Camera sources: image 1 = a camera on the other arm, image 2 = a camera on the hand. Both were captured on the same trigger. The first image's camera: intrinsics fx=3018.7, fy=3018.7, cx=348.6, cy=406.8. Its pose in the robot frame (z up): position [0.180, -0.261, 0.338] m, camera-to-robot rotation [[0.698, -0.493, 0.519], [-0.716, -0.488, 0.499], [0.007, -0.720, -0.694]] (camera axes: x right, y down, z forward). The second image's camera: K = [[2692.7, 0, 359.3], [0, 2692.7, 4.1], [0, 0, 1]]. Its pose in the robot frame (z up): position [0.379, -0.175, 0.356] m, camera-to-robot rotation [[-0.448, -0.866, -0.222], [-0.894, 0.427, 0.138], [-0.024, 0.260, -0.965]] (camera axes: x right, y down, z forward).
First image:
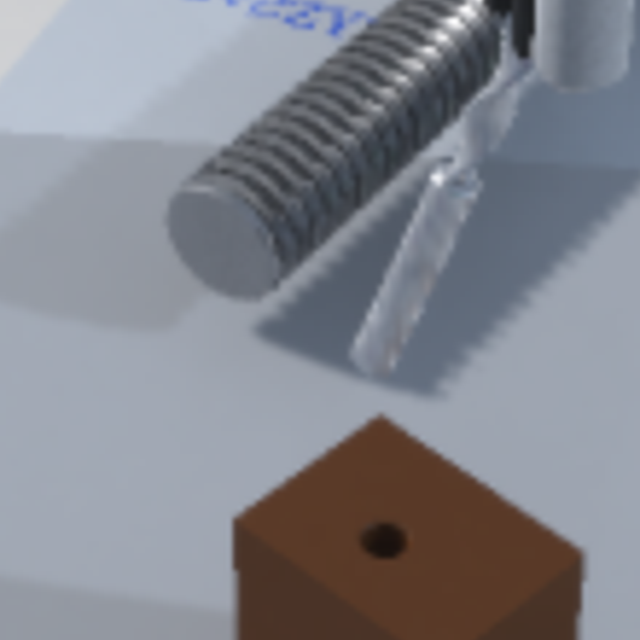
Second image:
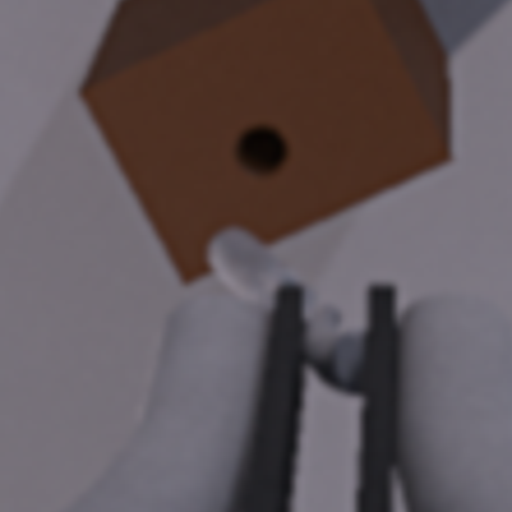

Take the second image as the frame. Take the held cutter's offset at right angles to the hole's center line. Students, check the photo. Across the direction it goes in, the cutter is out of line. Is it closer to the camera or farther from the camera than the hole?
Farther

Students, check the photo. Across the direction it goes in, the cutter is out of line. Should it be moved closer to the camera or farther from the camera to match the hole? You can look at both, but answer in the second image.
Closer

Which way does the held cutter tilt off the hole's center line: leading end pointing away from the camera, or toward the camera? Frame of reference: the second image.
away

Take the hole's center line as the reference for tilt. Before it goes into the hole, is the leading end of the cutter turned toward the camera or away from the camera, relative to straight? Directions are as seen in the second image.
away

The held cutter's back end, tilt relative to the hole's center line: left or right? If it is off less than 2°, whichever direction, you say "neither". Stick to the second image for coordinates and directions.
right

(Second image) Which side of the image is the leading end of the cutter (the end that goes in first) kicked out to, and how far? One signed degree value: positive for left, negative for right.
9°
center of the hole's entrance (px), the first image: (385, 538)
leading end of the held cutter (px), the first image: (371, 361)
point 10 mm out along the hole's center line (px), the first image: (387, 461)
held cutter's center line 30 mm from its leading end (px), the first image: (481, 128)
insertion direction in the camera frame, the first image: [-0.01, 0.72, 0.69]
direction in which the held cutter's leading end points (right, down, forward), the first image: [-0.29, 0.61, 0.74]
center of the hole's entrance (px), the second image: (262, 150)
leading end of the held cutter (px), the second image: (233, 253)
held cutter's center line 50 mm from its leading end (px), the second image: (341, 355)
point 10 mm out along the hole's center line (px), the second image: (255, 188)
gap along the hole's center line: 21.8 mm
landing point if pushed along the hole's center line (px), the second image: (251, 164)
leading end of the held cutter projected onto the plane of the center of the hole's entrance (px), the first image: (369, 534)

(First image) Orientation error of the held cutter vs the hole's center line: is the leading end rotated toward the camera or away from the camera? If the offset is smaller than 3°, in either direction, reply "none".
away

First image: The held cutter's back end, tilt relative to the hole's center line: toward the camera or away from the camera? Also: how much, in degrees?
toward, 6°
